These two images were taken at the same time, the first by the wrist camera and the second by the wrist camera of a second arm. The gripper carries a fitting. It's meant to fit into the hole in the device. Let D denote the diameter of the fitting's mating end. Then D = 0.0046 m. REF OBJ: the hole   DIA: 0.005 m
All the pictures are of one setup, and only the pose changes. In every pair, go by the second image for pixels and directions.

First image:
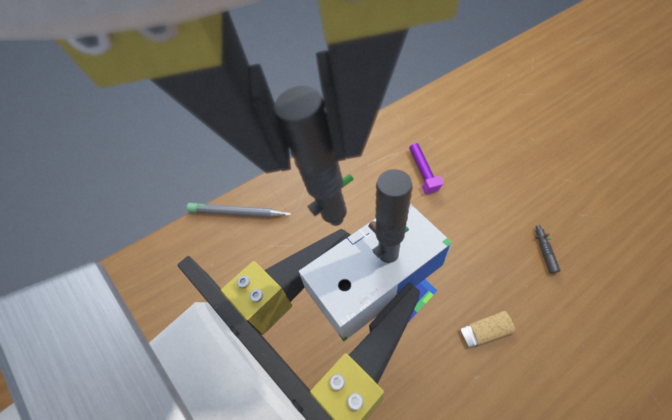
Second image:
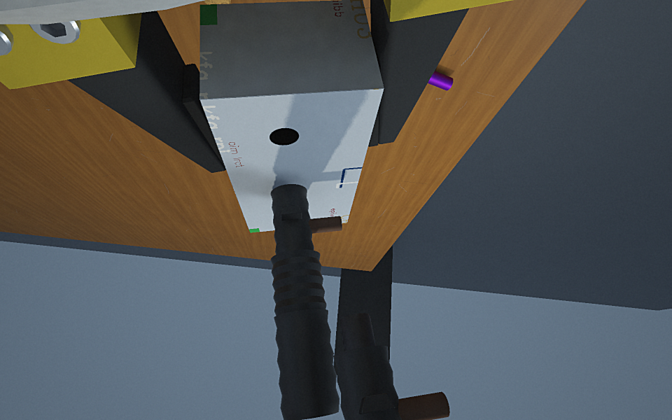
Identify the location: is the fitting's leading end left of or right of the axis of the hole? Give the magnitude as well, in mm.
7.4 mm right

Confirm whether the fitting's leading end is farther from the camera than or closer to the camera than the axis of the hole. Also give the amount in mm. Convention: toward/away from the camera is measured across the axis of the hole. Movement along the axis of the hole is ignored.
5.4 mm farther

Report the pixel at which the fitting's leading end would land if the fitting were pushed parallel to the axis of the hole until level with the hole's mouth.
[328, 149]

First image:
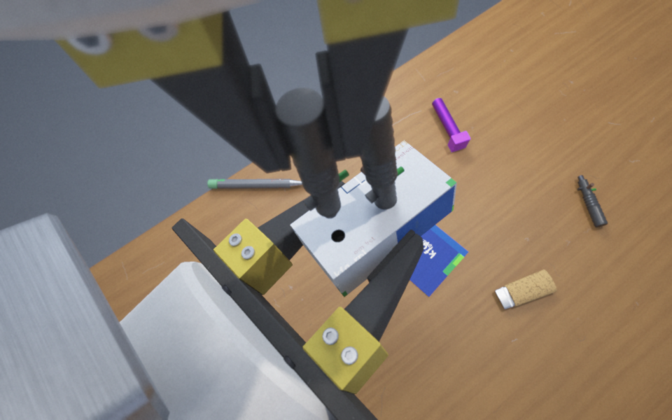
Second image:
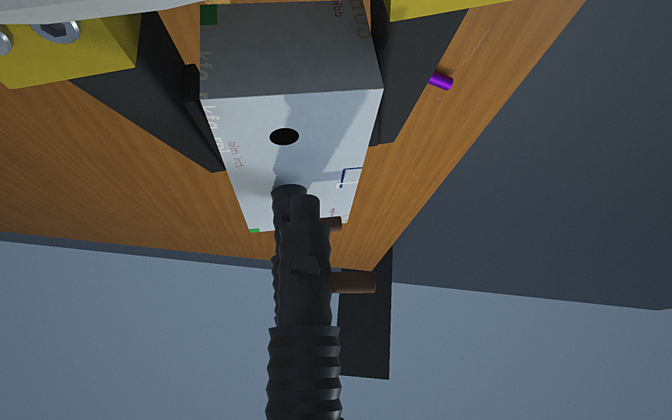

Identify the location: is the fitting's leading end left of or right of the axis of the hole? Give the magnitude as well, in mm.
2.3 mm right

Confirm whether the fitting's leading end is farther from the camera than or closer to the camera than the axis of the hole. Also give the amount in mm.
1.5 mm farther

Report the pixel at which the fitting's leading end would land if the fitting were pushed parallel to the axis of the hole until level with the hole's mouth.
[298, 140]
